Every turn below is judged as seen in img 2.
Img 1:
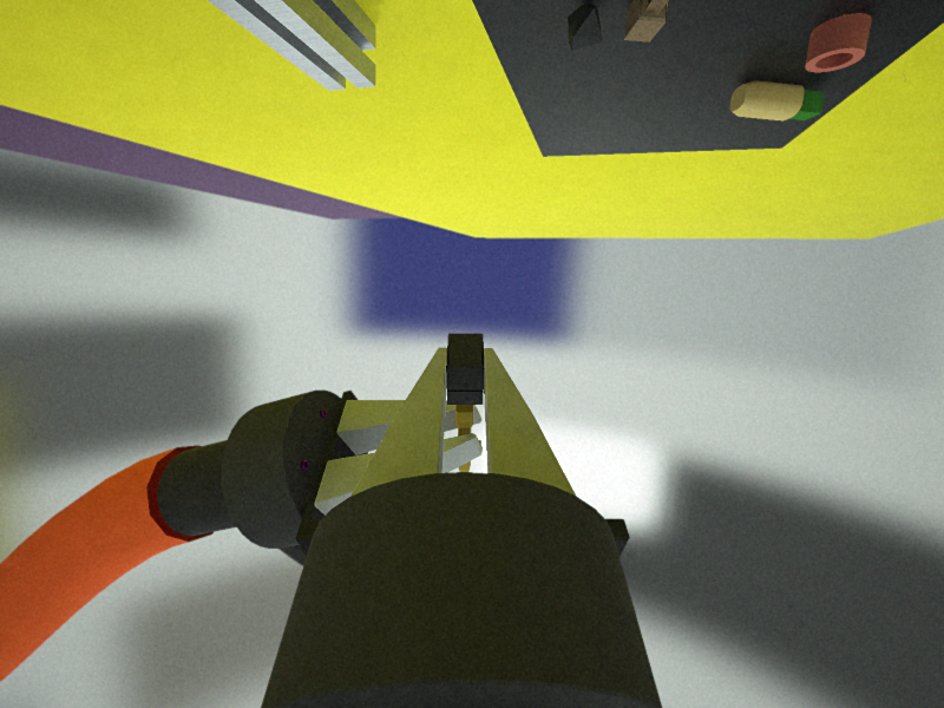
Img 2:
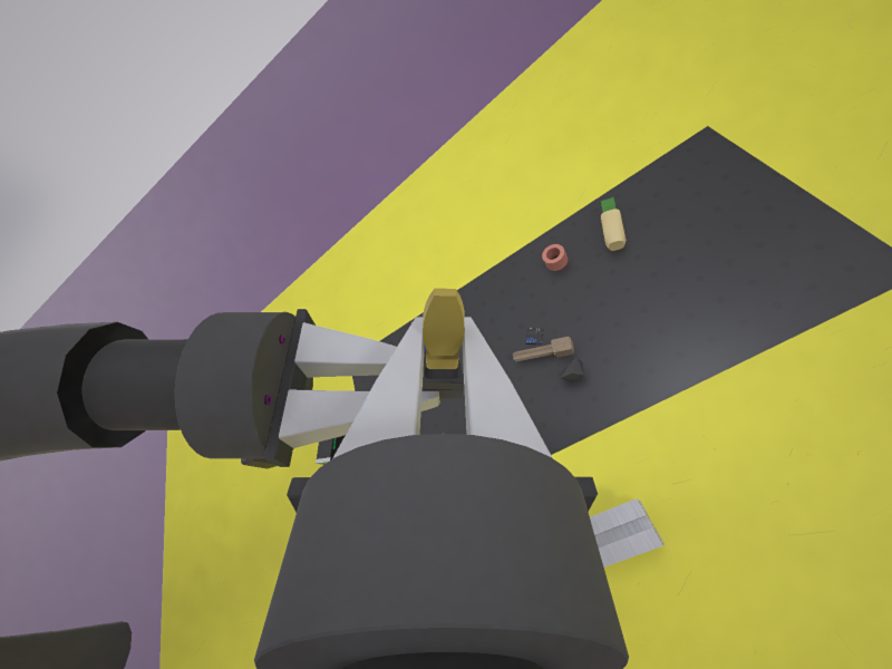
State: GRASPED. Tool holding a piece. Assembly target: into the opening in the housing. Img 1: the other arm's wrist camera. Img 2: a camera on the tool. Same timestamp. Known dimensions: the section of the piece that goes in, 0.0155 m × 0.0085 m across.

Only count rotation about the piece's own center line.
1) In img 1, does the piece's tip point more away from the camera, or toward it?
toward
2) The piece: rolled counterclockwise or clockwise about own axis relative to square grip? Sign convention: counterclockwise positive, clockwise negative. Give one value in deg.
0
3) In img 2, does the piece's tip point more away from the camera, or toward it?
away
